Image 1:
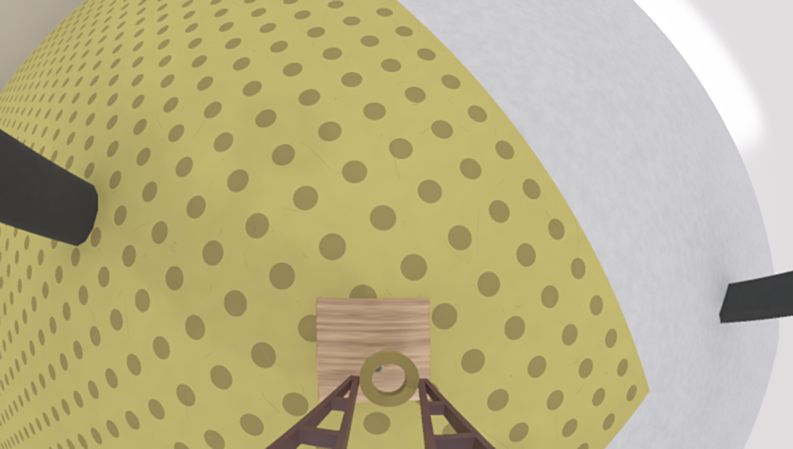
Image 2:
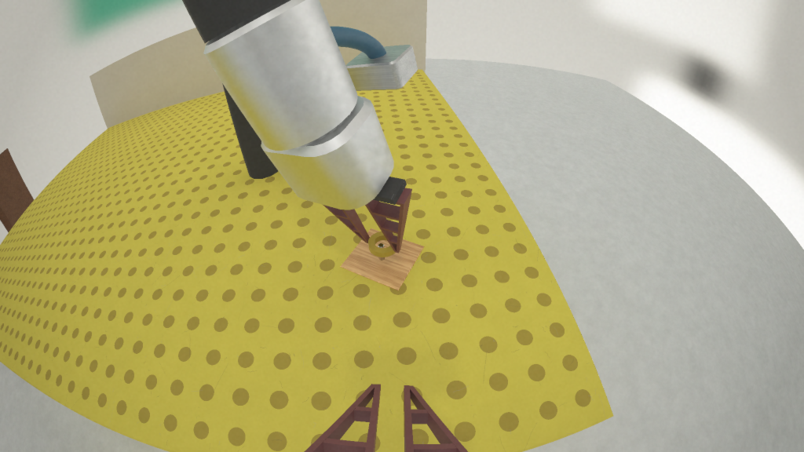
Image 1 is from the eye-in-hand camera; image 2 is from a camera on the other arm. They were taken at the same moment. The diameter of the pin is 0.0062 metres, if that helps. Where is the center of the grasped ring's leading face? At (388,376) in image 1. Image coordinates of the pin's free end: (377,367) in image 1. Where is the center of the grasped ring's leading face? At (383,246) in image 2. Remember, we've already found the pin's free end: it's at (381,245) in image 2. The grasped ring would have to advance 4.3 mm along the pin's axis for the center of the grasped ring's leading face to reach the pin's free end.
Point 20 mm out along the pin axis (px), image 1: (379,378)
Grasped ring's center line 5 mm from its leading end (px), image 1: (389,379)
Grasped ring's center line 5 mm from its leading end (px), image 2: (383,242)
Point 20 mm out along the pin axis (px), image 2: (379,230)
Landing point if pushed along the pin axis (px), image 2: (383,249)
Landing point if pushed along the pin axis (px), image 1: (387,374)

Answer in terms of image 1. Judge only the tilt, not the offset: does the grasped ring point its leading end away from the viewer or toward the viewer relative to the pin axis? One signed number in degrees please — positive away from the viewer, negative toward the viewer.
0

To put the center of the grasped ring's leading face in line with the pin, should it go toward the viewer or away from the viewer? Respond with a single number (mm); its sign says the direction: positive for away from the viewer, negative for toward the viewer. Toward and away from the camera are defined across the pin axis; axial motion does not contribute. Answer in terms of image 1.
-5.3
